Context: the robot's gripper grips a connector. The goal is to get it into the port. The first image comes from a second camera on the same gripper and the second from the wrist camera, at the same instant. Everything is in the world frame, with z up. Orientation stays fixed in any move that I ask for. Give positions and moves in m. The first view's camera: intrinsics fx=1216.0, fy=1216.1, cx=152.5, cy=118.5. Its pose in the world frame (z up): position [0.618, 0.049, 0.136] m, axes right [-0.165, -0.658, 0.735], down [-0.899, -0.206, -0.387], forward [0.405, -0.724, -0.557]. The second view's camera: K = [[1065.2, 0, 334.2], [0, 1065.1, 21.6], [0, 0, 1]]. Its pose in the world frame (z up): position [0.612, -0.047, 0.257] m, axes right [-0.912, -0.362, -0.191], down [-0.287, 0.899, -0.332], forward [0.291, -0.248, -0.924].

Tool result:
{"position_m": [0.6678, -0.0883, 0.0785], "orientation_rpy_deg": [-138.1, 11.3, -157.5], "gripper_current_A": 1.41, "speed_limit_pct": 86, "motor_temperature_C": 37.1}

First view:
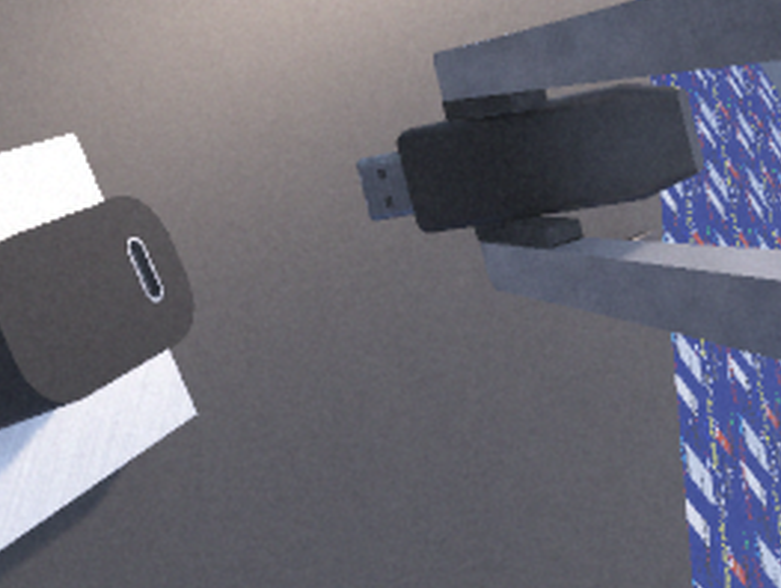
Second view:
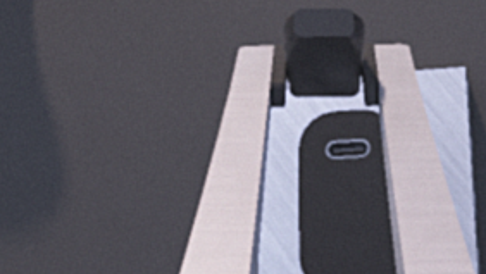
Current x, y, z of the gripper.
[0.6678, -0.0883, 0.0785]
